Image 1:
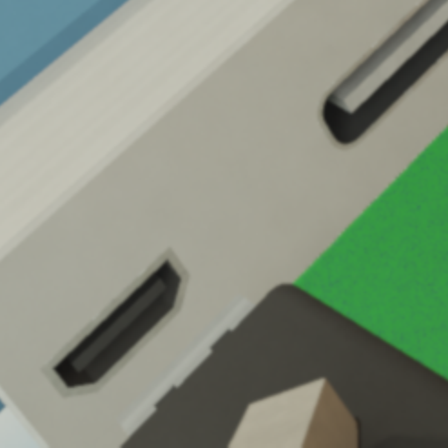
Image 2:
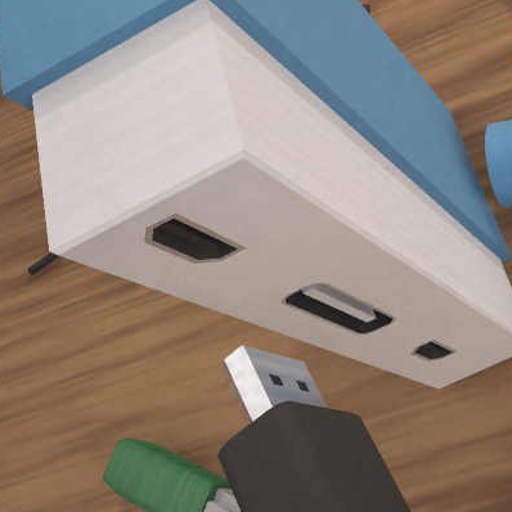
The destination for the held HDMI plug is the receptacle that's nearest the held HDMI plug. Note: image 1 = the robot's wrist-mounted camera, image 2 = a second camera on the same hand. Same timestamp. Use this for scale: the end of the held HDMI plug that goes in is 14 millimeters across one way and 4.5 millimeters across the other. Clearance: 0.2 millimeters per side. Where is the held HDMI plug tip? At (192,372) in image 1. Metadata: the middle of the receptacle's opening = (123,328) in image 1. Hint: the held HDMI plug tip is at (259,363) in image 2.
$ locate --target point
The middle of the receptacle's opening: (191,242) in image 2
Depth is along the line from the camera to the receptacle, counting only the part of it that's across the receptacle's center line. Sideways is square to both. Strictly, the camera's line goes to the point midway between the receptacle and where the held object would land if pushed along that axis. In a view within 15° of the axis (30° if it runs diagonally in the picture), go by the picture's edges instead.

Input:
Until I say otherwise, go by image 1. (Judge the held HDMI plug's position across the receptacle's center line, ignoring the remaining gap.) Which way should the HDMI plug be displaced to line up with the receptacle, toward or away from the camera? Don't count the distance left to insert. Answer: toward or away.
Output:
away
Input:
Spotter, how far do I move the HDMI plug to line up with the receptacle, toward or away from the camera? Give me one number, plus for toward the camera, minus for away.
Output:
-4.6 mm
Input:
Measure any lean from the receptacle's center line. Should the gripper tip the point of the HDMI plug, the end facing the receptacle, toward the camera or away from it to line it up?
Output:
Toward the camera
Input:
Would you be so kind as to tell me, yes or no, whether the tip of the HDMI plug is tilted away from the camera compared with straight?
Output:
Yes
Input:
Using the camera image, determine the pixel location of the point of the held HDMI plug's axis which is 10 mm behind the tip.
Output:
(234,411)
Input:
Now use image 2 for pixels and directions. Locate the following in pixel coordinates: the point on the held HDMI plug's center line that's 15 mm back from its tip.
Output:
(315,480)
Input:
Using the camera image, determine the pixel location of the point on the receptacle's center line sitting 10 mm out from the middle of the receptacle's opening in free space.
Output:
(206,314)
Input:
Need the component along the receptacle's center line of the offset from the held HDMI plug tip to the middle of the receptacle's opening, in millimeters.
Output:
18.1 mm
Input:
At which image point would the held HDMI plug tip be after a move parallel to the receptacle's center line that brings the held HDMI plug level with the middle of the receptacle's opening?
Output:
(228,229)
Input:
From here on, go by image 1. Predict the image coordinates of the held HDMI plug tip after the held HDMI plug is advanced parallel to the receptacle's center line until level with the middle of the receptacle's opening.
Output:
(110,286)
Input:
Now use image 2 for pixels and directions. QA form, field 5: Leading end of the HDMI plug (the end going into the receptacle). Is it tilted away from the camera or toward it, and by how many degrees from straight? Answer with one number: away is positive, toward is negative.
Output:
6°
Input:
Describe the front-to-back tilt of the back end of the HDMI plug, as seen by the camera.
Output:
Leaning toward the camera
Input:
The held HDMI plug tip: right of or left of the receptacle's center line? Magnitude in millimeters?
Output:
right, 4.8 mm
